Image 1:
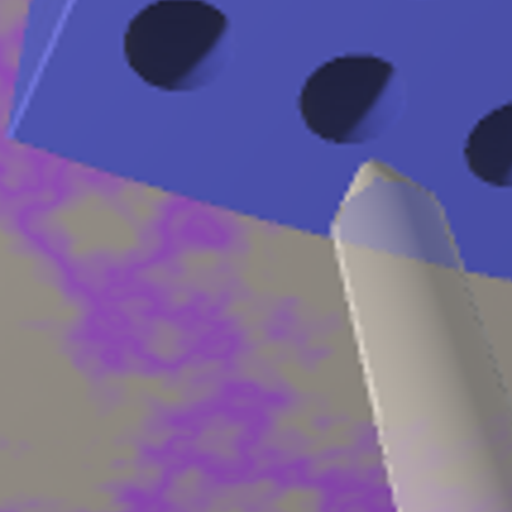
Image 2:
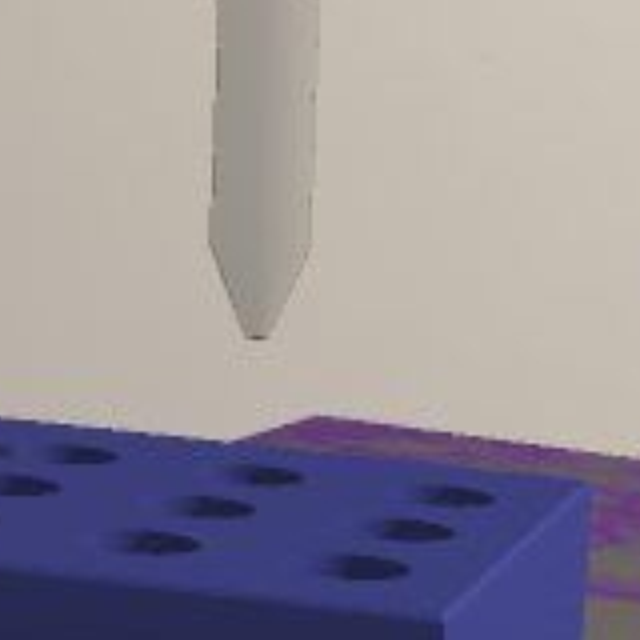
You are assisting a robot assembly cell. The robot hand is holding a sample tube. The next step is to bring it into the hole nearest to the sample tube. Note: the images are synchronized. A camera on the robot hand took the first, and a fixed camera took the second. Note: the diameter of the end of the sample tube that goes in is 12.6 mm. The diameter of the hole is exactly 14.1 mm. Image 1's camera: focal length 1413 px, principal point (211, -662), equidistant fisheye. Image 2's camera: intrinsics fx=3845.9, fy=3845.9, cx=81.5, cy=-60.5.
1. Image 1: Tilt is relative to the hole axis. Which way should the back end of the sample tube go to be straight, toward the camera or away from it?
Toward the camera, by 2°.

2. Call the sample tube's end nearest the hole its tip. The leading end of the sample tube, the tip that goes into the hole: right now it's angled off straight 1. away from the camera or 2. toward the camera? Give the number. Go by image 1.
2
